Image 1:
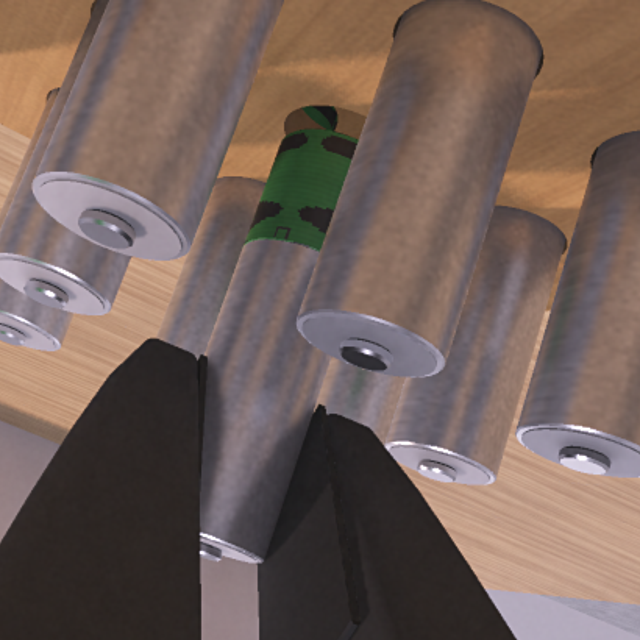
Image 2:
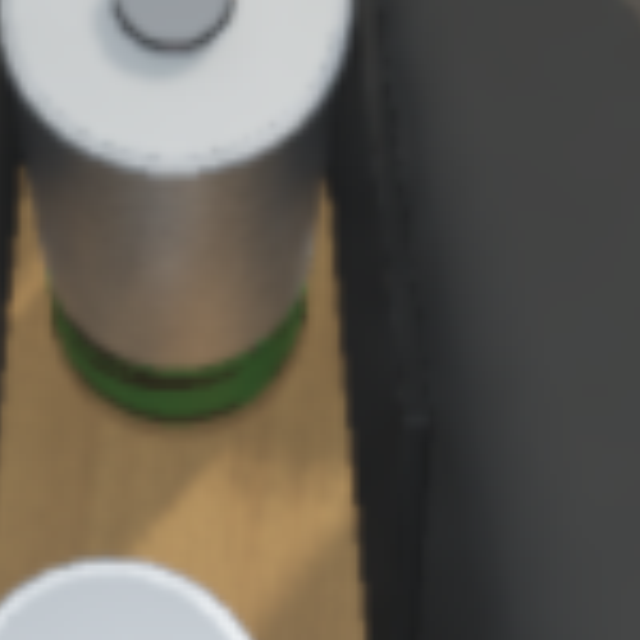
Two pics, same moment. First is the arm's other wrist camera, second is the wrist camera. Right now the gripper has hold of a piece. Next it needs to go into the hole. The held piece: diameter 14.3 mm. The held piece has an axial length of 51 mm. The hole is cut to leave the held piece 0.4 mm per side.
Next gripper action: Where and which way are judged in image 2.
It's lined up and straight, so slide it straight in.
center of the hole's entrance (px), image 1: [341, 142]
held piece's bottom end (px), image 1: [335, 160]
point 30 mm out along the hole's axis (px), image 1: [264, 361]
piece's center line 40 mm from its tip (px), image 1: [231, 461]
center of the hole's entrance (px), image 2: [178, 310]
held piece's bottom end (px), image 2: [178, 303]
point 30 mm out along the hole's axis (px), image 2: [180, 163]
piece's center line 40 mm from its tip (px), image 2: [174, 81]
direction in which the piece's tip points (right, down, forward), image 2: [0.02, 0.35, 0.94]
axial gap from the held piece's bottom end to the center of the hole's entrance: 3 mm
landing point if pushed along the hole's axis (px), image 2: [178, 314]
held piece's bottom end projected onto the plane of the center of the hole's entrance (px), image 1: [342, 141]
